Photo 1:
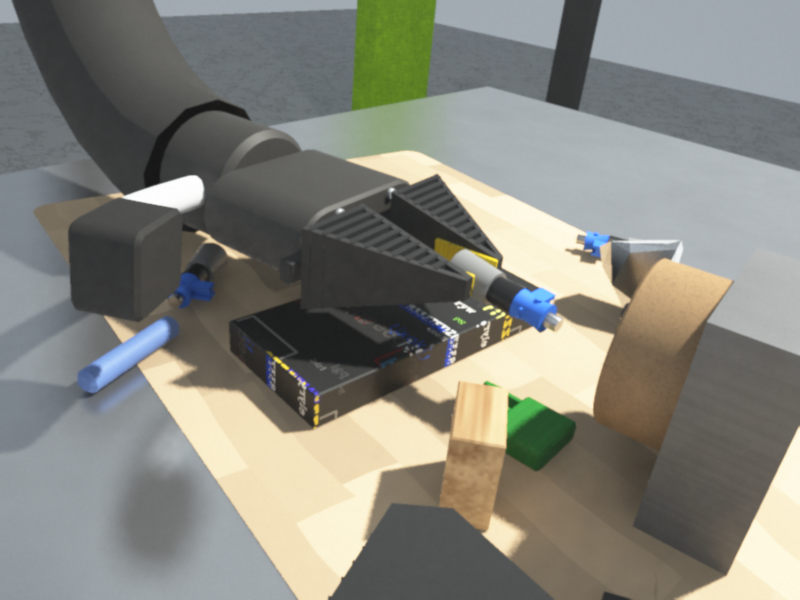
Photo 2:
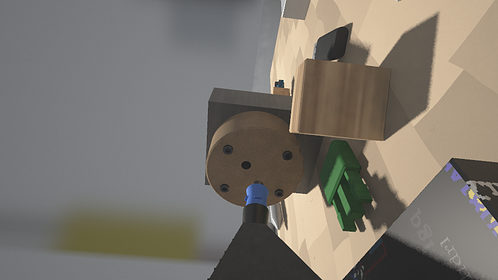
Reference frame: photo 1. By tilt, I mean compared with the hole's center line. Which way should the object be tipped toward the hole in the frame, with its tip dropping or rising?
rising
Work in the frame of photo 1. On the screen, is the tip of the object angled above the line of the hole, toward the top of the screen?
No
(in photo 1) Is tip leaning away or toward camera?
toward
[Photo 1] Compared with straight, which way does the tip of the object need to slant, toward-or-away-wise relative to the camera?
Away from the camera
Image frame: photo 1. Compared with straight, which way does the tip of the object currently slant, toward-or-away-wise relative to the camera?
Toward the camera
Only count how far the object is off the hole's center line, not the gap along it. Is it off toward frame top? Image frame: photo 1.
No
